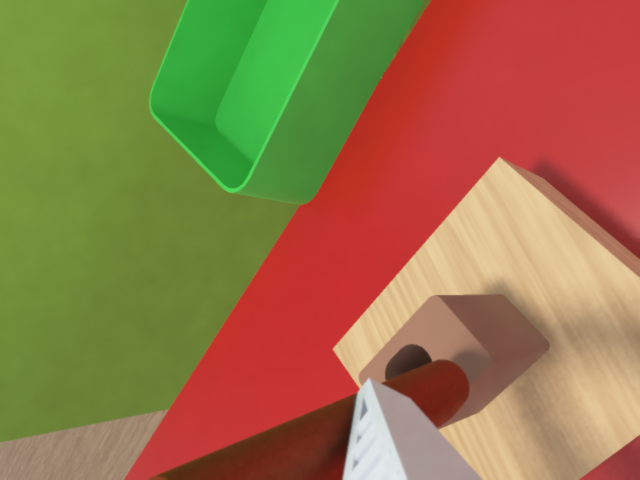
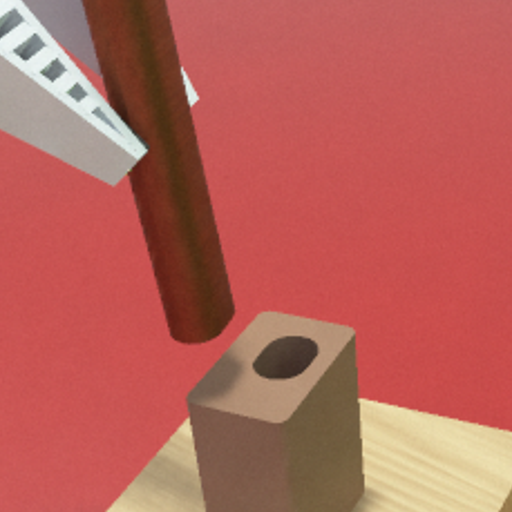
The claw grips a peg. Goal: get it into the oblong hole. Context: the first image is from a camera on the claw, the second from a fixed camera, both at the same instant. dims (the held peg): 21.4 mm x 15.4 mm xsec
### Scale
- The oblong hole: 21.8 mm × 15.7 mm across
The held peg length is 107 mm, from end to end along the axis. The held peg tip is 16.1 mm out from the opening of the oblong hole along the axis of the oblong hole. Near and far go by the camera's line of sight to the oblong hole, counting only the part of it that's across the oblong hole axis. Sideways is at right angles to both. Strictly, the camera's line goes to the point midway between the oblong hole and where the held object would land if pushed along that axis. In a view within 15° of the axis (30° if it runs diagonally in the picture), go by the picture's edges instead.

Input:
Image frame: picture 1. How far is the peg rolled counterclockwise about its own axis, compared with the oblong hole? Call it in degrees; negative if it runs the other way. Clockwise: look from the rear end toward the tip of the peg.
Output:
6.2
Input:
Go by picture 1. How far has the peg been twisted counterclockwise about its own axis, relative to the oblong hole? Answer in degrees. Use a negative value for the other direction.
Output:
6.2
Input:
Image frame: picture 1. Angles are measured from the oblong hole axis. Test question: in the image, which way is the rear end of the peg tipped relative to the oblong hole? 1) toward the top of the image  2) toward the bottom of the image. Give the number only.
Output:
2
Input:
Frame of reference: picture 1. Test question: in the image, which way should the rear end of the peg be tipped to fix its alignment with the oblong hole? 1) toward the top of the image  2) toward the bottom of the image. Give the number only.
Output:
1
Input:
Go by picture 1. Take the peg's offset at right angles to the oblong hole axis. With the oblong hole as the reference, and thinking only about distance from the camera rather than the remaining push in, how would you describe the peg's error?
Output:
Closer to the camera than the target
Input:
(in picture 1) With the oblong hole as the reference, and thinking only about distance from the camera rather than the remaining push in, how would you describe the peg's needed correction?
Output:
Further from the camera
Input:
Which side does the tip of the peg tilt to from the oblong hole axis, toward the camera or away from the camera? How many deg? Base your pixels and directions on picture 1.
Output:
Away, 2.2°
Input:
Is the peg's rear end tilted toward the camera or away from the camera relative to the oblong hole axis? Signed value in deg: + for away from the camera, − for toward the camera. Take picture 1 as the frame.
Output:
-2.2
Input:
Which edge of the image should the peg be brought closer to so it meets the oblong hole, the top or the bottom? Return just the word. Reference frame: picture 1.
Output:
top
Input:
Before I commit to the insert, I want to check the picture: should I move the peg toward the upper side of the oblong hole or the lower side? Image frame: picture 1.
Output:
Move it toward the upper side in the picture.
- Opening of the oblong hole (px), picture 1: (408, 371)
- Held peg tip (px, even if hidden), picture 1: (441, 390)
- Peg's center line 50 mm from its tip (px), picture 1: (353, 436)
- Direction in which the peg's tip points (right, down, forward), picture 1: [0.59, 0.01, 0.80]
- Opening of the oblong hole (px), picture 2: (286, 357)
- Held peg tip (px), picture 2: (203, 324)
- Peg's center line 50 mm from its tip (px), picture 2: (160, 149)
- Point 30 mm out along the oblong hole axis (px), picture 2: (276, 263)
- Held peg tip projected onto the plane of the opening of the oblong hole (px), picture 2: (211, 374)
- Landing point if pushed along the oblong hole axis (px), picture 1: (463, 383)
